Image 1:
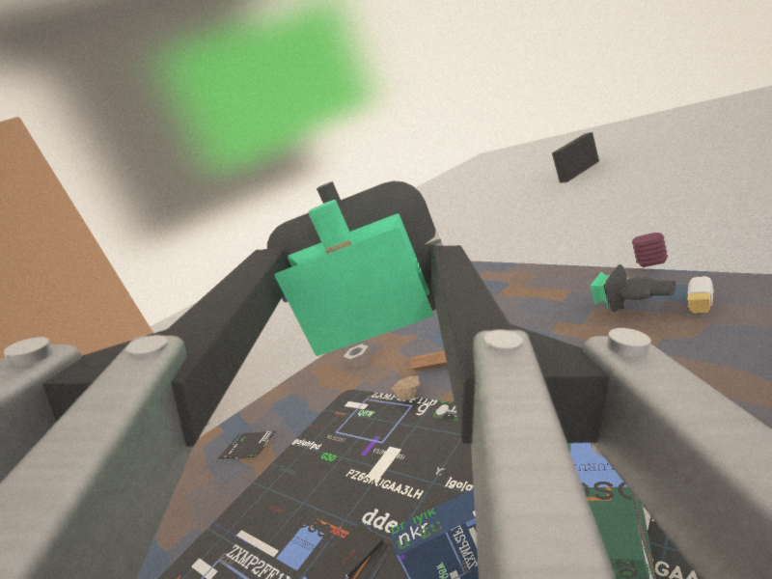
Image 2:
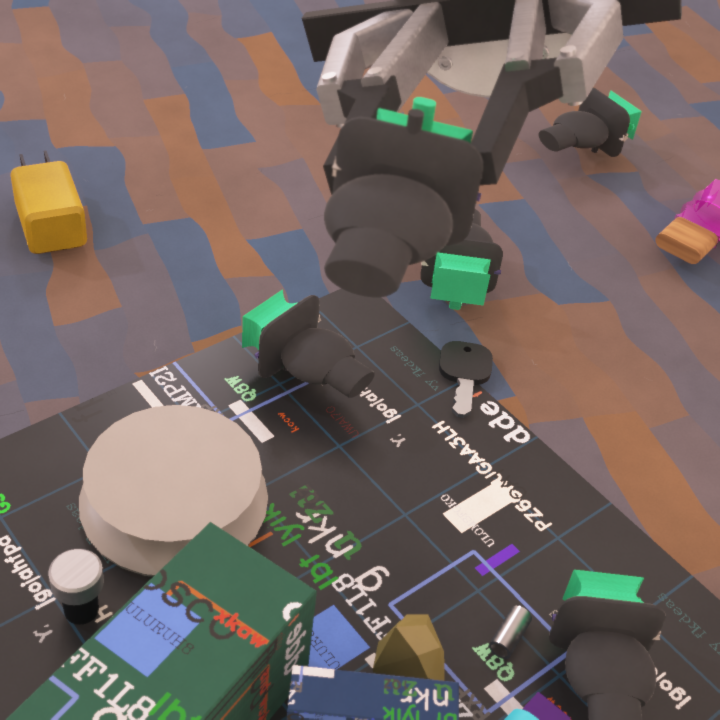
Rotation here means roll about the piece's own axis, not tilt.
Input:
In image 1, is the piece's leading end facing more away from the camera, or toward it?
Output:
Away
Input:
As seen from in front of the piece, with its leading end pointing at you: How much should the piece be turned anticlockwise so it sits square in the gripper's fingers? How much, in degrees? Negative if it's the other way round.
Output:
20.0
